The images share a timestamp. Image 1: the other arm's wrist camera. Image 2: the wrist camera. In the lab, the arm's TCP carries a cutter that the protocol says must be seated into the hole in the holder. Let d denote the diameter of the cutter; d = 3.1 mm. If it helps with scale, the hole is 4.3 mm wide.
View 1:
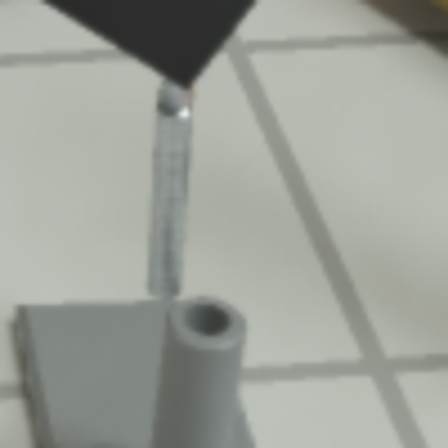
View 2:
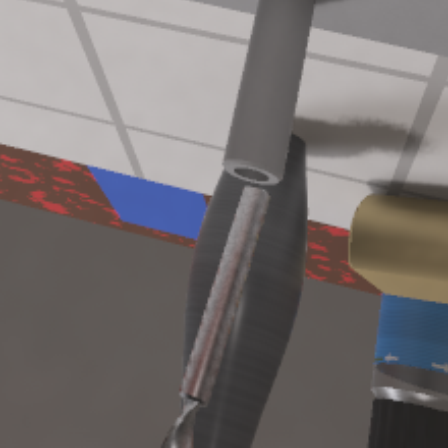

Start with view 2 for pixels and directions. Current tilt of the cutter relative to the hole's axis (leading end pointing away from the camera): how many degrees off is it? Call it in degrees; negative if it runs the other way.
+4

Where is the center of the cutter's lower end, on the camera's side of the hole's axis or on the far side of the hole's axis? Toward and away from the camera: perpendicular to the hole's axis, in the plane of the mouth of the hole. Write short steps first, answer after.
View 2: leading end at (258, 190), hole at (251, 174)
View 1: leading end at (163, 289), hole at (207, 319)
Let g be the gap along the axis, d the offset away from view 2's camera, and s the offset to the right in view 2
s ≈ 1.1 mm
In view 2 it looks 1.5 mm out along the axis: 0.96 g + 0.27 d = 1.5
In view 1 it looks -4.1 mm across the axis (right is positive): 0.97 d - 0.26 s = -4.1
Solving: g = 2.7 mm, d = -3.9 mm
So: camera's side

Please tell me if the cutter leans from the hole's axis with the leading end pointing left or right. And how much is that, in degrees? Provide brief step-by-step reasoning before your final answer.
Leading end at (258, 190)
20 mm back along its center line: (199, 377)
If it were straight, that would be at (219, 386)
The difference has a component of 20.7 px left
At about 10.08 px/mm, that's 20.7 / 10.08 = 2.1 mm
Its rear end leans asin(2.1 / 20) = 6° that way, so its leading end points right
So: right, 6°
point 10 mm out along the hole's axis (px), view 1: (218, 231)
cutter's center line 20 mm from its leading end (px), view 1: (173, 122)
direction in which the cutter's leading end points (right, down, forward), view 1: [0.06, 0.76, 0.65]
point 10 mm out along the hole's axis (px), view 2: (233, 262)
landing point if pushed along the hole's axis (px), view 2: (262, 167)
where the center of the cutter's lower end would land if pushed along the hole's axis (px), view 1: (161, 312)

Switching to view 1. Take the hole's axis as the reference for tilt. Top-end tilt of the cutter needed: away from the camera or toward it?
The top end needs tilting 7° away from the camera.

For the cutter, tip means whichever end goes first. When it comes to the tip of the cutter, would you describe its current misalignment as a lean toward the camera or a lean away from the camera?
Away

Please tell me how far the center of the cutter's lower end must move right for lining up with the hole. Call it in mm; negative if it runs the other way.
+4.1
